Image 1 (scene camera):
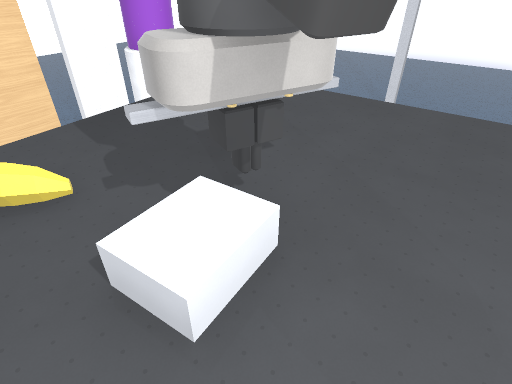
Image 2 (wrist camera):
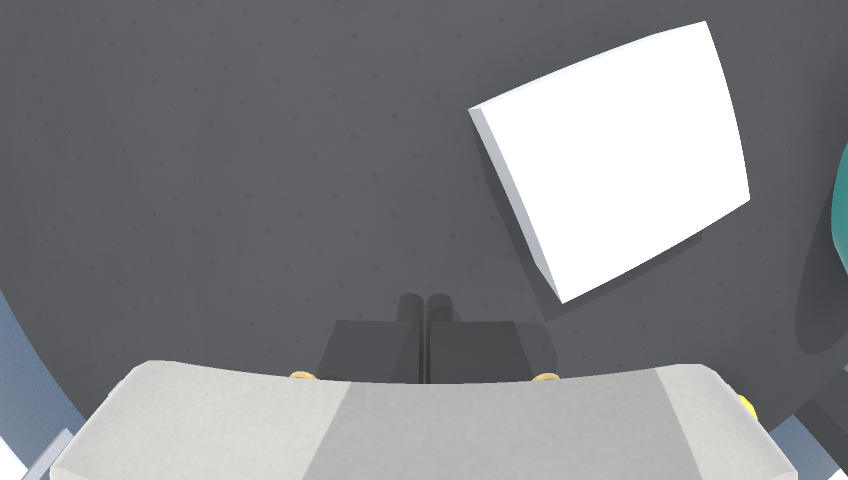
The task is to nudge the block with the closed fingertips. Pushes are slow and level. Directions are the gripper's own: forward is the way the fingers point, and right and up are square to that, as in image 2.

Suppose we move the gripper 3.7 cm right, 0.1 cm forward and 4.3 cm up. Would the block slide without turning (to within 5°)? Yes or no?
No
